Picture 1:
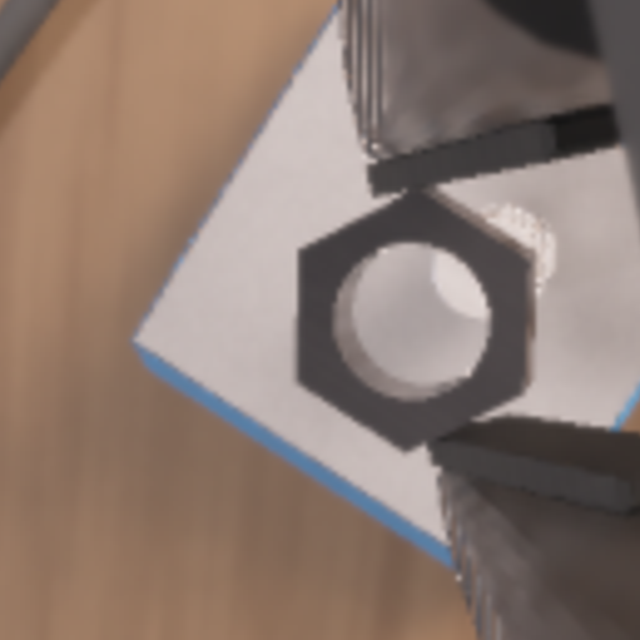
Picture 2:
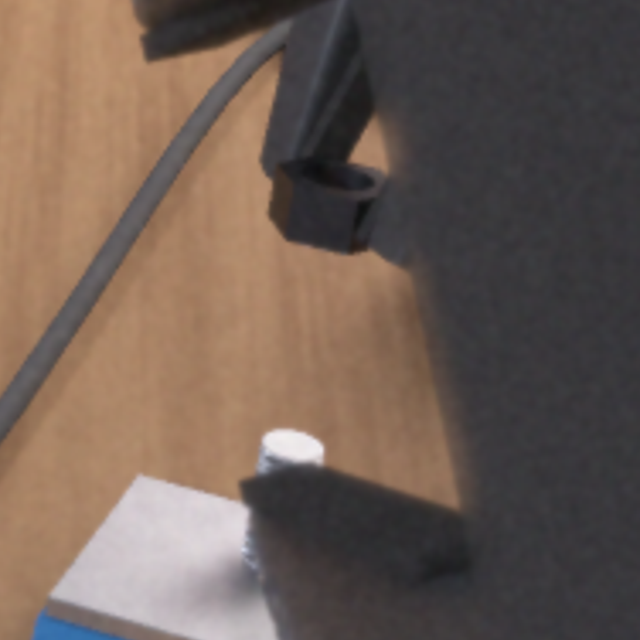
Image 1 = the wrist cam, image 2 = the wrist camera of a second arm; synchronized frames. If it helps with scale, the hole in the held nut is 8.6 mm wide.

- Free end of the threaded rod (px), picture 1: (486, 268)
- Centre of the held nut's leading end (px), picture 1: (426, 311)
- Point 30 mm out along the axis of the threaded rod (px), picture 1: (436, 304)
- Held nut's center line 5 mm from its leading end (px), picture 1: (415, 318)
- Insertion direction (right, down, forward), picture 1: [0.15, -0.11, 0.98]
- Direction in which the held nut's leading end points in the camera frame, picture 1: [0.15, -0.11, 0.98]
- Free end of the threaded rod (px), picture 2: (293, 444)
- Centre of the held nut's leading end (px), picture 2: (328, 232)
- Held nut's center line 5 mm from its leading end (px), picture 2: (335, 191)
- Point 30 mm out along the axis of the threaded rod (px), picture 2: (335, 215)
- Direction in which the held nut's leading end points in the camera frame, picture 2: [-0.14, 0.91, 0.39]
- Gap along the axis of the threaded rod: 28 mm
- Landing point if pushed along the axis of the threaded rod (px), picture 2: (288, 446)
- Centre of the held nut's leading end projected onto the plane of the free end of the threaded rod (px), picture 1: (474, 276)
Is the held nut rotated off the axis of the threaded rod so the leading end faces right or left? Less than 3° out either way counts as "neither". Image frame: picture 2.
neither
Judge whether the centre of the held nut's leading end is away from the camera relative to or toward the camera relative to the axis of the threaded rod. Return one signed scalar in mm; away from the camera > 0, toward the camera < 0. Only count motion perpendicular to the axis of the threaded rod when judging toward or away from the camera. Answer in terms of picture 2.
-1
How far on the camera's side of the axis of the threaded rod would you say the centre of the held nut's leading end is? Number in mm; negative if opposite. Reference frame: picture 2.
1
